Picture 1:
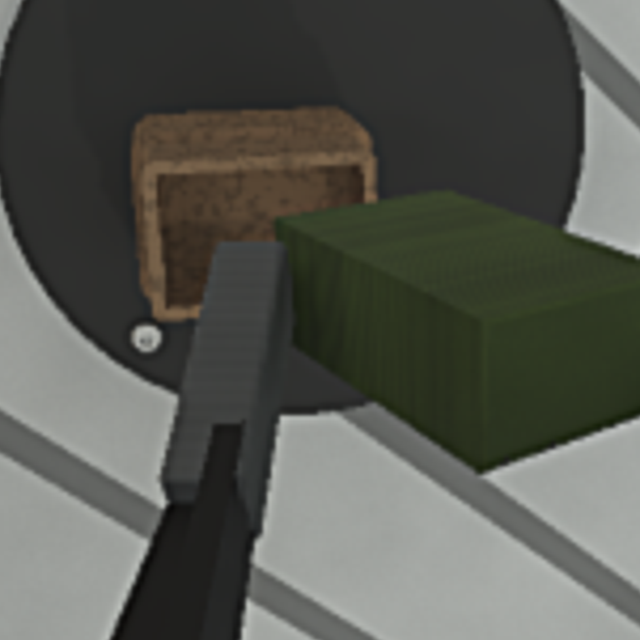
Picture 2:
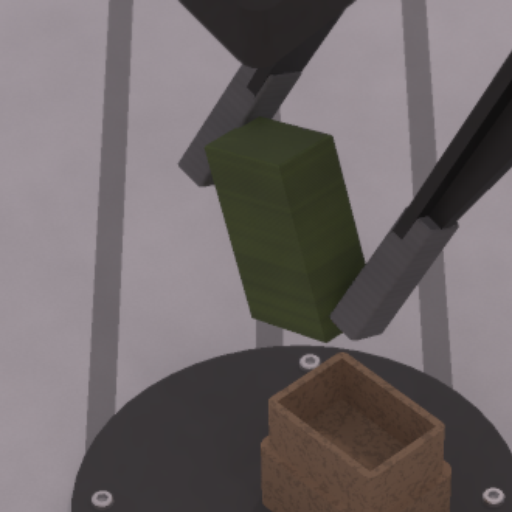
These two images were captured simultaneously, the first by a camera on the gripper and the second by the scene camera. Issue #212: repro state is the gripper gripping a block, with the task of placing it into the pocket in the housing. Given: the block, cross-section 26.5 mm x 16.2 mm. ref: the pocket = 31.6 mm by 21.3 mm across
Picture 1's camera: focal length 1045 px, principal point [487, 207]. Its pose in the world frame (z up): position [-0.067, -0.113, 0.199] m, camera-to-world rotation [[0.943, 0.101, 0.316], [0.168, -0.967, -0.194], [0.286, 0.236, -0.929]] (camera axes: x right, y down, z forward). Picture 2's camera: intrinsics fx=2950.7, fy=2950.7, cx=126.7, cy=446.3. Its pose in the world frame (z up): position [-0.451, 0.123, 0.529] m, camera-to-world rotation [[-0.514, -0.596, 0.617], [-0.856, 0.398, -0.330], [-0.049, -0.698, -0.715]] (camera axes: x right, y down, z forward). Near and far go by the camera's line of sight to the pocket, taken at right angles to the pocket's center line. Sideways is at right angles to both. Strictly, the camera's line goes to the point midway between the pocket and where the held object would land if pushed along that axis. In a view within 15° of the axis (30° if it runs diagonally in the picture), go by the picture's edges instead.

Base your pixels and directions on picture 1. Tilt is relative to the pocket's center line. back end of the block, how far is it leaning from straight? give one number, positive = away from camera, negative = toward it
+8°

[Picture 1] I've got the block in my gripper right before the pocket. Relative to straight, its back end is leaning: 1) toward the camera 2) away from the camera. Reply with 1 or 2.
2

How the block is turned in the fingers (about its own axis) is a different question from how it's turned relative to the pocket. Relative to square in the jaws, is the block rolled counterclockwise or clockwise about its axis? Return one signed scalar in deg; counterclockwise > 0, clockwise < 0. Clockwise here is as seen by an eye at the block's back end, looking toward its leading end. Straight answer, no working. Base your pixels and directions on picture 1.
0

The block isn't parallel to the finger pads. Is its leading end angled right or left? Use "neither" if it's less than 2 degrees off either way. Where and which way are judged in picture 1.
Left

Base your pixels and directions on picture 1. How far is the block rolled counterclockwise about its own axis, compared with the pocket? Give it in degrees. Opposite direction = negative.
0

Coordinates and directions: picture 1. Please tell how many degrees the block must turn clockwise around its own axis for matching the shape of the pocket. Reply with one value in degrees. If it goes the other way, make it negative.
0

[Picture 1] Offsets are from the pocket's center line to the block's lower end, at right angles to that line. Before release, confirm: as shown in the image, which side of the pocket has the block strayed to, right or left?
Right

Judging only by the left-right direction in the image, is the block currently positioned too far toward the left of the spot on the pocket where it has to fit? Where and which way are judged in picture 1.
No

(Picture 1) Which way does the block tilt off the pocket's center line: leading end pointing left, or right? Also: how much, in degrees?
Left, 18 degrees

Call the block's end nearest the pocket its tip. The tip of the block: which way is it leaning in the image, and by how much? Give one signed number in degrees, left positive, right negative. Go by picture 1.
18°

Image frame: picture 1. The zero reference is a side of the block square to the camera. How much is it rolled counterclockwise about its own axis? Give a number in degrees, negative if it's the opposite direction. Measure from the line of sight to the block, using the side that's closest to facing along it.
32

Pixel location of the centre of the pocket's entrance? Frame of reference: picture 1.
[265, 235]

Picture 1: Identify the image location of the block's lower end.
[363, 259]

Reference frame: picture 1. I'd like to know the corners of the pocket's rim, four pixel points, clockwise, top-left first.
[155, 174], [363, 163], [366, 290], [165, 308]

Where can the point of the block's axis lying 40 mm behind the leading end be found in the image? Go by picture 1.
[552, 351]

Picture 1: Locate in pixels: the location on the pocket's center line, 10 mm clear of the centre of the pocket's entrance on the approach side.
[271, 252]

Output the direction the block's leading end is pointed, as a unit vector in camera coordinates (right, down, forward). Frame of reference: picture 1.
[-0.60, -0.21, 0.78]

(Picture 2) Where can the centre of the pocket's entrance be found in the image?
[355, 413]

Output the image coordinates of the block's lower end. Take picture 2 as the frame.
[314, 315]

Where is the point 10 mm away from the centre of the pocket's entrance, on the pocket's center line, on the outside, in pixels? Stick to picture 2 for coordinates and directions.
[356, 383]

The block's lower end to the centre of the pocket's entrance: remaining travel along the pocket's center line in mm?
25.8 mm

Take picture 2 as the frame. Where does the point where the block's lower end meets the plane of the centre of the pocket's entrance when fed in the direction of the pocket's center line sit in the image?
[314, 395]

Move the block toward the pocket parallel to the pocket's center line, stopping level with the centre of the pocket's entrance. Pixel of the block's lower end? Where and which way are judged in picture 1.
[335, 213]

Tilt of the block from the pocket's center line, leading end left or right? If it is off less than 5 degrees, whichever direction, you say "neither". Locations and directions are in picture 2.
Right

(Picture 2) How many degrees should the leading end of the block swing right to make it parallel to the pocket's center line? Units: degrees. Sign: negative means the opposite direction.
-13

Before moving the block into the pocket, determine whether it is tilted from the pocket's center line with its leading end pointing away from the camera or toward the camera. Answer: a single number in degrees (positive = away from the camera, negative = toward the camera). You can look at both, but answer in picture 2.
-15

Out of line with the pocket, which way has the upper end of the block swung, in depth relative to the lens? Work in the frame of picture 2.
Away from the lens
